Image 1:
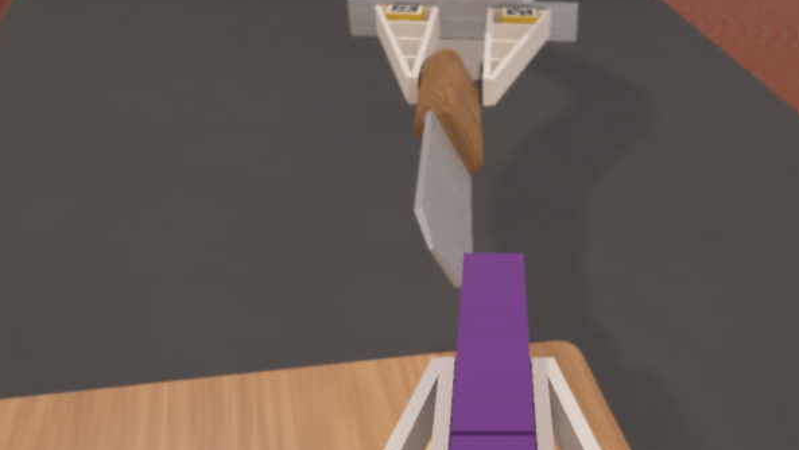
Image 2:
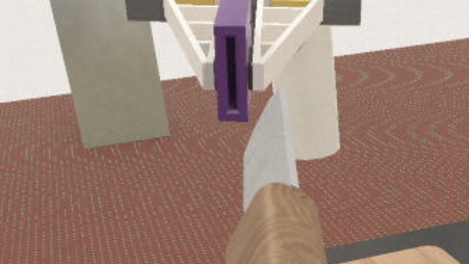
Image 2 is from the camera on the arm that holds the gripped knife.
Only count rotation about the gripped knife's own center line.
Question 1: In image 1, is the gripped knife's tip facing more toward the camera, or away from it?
toward
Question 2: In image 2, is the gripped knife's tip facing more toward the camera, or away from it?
away
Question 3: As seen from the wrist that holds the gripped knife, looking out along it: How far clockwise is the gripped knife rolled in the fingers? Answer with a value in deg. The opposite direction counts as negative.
28
